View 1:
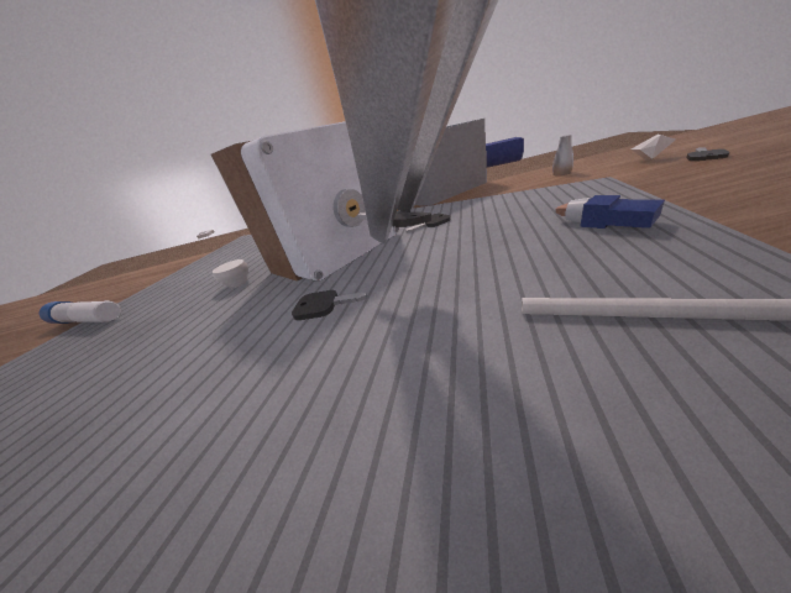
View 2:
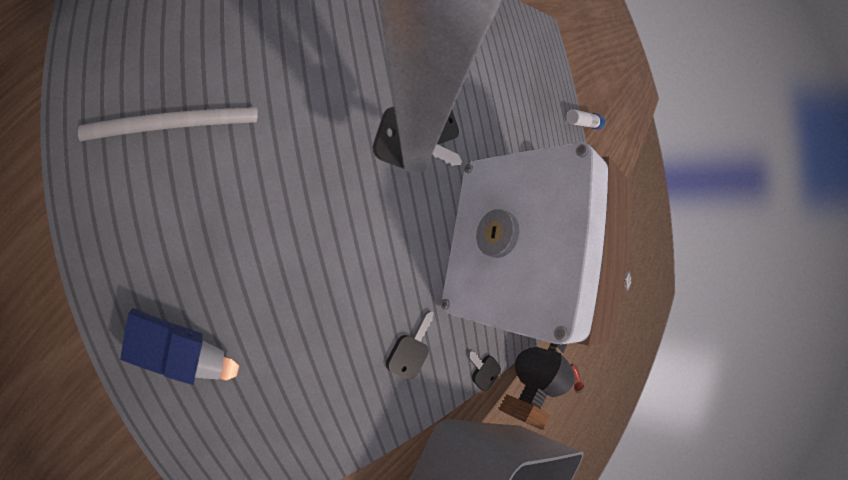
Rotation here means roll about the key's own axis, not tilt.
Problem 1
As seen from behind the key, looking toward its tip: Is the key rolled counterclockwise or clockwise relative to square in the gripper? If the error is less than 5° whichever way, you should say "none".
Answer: clockwise
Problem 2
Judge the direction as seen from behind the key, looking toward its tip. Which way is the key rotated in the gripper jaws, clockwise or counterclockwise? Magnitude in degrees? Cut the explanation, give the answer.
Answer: clockwise, 31°
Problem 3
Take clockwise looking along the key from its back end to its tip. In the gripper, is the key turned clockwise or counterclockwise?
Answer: clockwise
